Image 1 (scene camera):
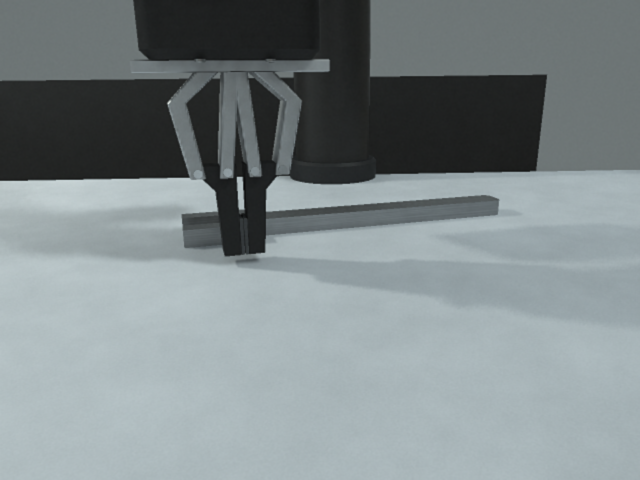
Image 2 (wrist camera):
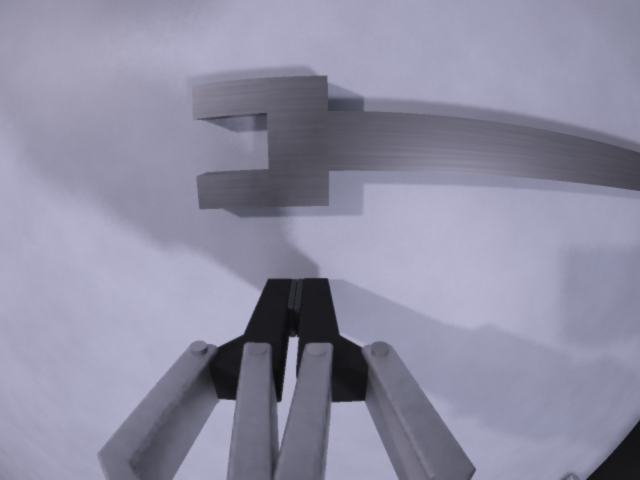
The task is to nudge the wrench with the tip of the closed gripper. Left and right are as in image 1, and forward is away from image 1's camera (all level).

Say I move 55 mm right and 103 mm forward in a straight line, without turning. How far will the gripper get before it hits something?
About 55 mm
